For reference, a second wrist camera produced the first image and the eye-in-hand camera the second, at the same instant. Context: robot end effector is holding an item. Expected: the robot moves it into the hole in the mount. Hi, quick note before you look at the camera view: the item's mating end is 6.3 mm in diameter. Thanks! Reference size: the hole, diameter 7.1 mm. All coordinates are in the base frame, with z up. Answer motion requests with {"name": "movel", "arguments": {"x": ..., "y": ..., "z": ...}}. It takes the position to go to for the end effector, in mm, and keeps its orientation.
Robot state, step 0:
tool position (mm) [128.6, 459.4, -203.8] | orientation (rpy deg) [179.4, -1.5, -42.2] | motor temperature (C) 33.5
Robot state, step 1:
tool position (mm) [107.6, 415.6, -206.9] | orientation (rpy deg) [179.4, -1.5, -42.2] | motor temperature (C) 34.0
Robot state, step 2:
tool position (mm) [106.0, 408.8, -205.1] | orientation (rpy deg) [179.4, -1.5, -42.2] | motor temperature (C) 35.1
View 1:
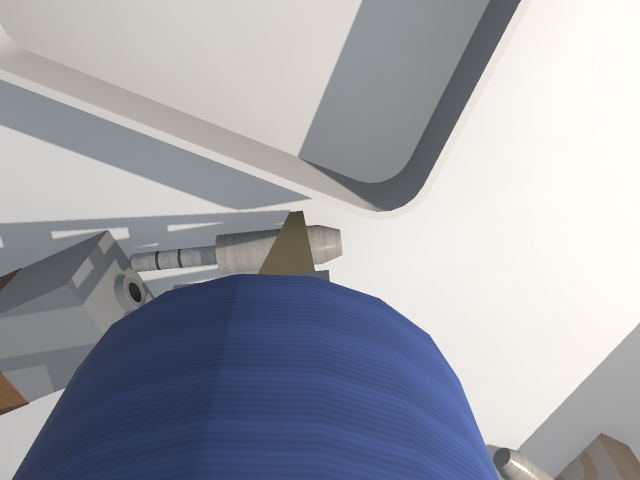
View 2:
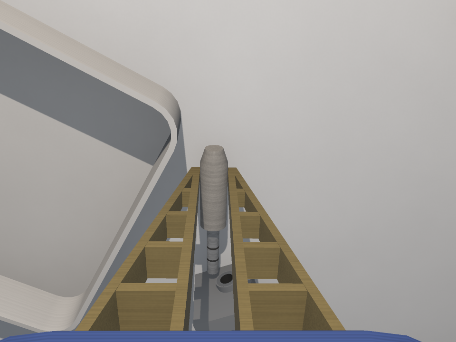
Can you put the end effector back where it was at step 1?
{"name": "movel", "arguments": {"x": 107.6, "y": 415.6, "z": -206.9}}
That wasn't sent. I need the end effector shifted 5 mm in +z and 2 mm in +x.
{"name": "movel", "arguments": {"x": 108.0, "y": 408.8, "z": -200.1}}
